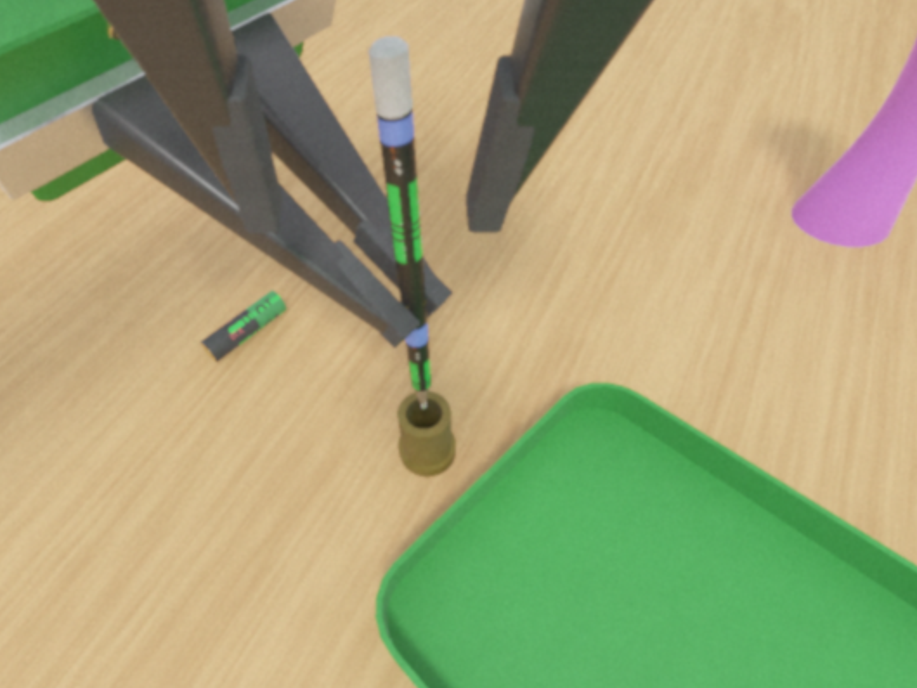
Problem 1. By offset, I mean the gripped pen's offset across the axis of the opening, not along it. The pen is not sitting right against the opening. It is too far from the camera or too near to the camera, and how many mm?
Too near to the camera, by 3.1 mm.
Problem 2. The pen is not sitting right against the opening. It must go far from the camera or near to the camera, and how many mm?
Far from the camera, by 3.1 mm.
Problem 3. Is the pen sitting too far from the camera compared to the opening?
No
